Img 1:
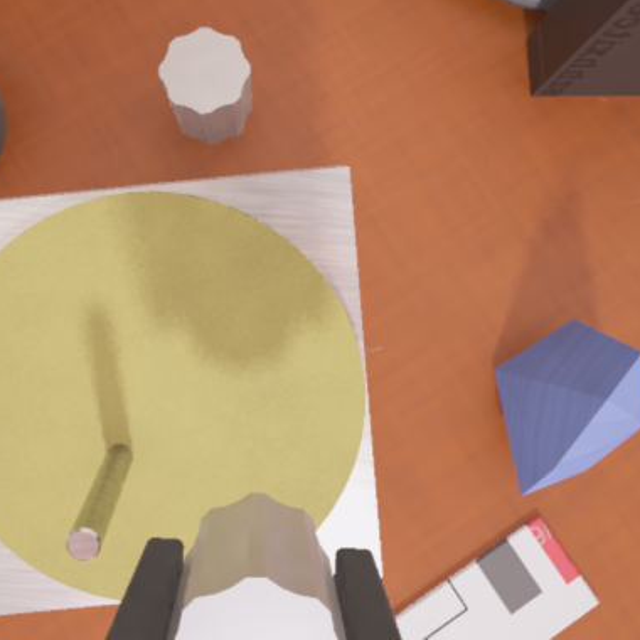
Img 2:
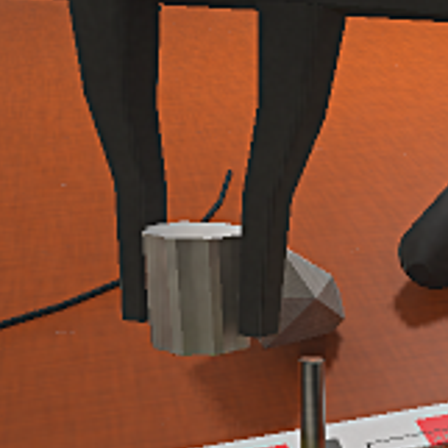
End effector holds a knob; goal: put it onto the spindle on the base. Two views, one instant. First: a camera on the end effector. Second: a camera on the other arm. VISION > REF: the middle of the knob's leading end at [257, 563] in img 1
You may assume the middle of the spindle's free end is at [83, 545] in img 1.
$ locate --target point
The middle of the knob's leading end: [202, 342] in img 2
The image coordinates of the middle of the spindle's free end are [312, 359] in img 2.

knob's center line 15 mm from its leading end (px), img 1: [256, 625]
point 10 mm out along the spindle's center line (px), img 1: [65, 590]
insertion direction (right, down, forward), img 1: [-0.01, -0.12, 0.99]
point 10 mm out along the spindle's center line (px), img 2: [312, 310]
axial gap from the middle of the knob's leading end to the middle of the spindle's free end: 1.2 mm
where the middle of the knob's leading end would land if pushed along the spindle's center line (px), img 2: [202, 348]
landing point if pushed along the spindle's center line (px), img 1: [257, 558]

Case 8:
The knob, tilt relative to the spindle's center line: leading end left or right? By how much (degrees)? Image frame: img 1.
right, 2°

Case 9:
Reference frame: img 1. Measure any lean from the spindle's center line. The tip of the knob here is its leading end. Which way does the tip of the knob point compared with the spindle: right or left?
Right

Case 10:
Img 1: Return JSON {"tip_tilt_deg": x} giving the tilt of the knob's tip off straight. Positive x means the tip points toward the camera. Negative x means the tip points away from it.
{"tip_tilt_deg": -6}

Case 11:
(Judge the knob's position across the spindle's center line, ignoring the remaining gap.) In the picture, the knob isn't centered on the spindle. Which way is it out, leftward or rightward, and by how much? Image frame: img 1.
Rightward, 25.1 mm
